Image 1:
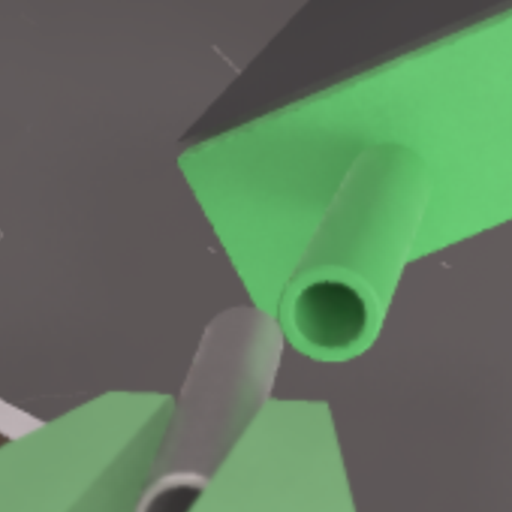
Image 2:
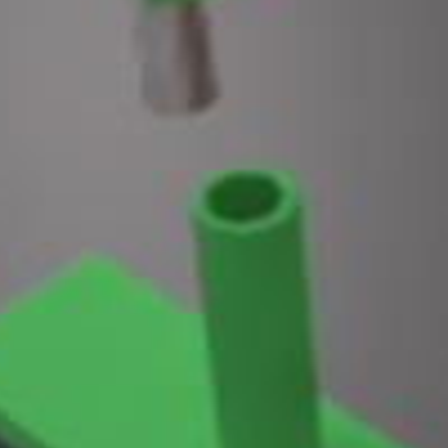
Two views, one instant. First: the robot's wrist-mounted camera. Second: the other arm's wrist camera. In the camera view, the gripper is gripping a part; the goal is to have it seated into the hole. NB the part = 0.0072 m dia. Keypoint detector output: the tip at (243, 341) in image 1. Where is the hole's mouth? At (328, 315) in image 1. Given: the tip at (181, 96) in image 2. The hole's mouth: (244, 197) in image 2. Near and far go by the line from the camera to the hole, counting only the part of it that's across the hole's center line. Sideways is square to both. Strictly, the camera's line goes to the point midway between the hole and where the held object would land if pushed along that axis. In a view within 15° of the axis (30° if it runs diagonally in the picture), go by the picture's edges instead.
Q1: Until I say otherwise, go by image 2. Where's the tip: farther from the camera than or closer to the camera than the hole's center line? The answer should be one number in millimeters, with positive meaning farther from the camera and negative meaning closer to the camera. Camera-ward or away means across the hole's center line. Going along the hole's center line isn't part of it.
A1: -5
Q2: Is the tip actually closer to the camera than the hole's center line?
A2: Yes
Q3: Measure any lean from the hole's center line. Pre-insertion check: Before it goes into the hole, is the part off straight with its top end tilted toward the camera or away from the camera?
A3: Its top end is tilted 6° away from the camera.
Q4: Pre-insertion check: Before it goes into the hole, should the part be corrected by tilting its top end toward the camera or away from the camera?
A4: Its top end should be tilted 6° toward the camera.
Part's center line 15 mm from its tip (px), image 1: (212, 432)
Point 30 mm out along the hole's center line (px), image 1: (251, 483)
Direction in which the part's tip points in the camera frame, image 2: [0.08, 0.88, 0.47]
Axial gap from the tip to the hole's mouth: 17 mm
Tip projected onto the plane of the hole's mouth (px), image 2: (198, 236)
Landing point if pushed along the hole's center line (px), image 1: (288, 262)
